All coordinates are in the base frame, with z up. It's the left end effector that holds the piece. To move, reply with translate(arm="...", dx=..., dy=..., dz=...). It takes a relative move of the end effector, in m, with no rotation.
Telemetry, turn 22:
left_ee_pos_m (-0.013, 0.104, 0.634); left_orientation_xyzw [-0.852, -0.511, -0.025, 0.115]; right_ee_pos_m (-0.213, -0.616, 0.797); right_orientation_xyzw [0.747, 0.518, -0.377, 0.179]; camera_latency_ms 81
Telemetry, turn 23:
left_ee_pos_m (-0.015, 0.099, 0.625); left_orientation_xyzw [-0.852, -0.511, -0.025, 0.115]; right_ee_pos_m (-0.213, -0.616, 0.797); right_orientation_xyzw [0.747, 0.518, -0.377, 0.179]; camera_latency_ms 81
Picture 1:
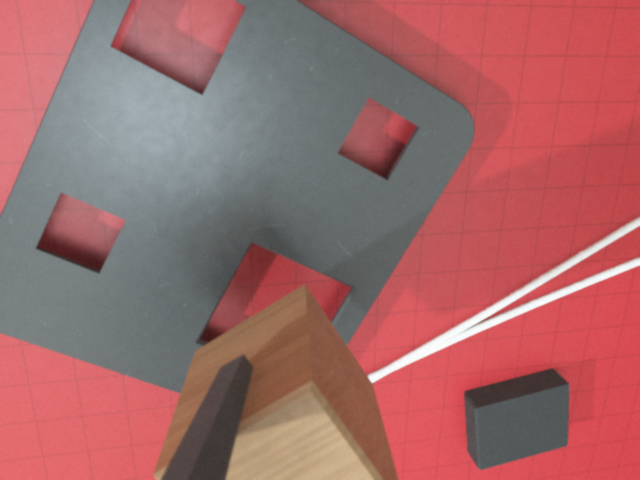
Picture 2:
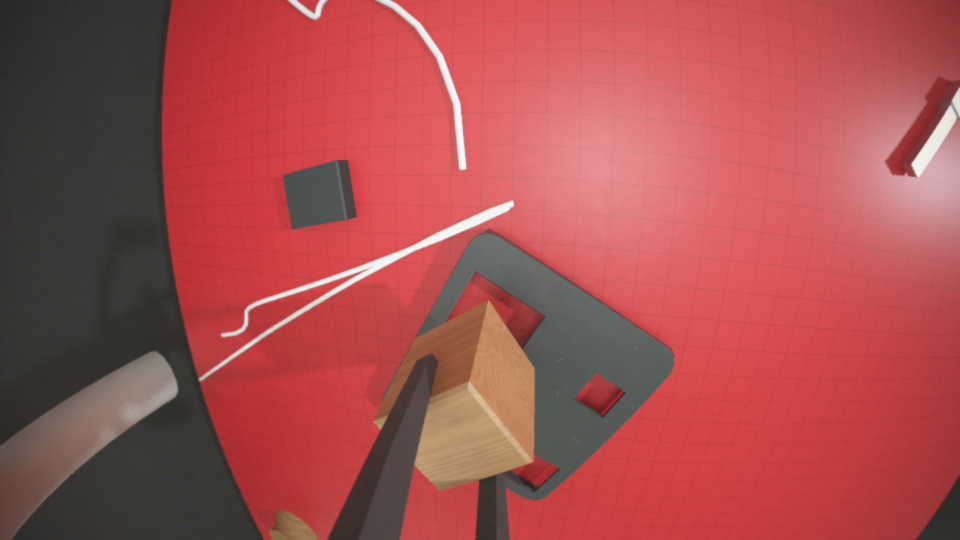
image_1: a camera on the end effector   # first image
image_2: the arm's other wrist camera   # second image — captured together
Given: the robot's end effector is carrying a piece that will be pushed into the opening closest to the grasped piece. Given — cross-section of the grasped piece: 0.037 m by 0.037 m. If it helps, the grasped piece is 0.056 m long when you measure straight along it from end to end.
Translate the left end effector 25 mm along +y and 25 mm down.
translate(arm="left", dx=0.000, dy=0.025, dz=-0.025)
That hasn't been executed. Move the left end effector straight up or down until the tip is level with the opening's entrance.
translate(arm="left", dx=0.000, dy=0.000, dz=-0.030)
